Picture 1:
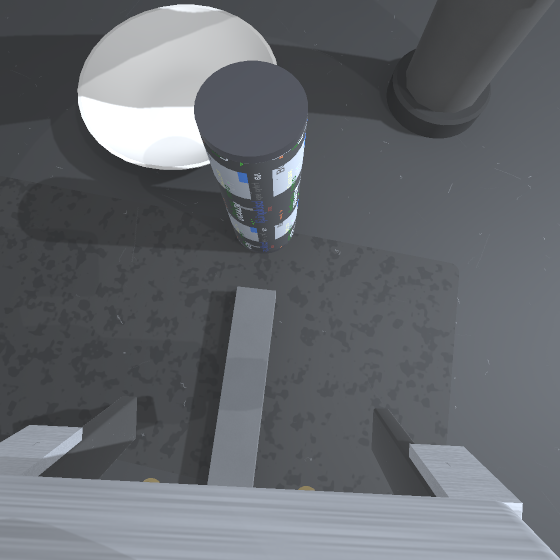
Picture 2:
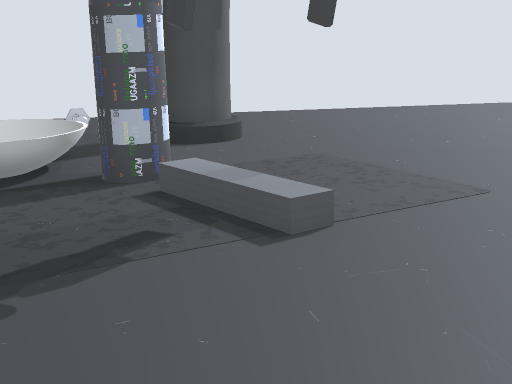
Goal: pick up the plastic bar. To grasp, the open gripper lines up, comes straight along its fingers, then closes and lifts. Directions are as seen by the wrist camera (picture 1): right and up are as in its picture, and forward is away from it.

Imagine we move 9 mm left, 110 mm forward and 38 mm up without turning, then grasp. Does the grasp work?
Yes.

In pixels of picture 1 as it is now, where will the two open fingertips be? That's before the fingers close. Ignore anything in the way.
[190, 306] and [319, 312]

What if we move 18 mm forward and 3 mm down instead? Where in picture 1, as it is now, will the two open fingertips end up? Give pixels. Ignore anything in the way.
[154, 406] and [360, 416]

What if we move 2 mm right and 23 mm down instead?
[143, 469] and [376, 480]

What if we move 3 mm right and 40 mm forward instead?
[175, 386] and [356, 394]

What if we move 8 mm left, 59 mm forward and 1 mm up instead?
[167, 374] and [330, 382]

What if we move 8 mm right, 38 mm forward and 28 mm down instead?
[183, 437] and [365, 446]

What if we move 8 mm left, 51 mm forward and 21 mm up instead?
[162, 344] and [332, 352]

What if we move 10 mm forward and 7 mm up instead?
[147, 392] and [365, 403]
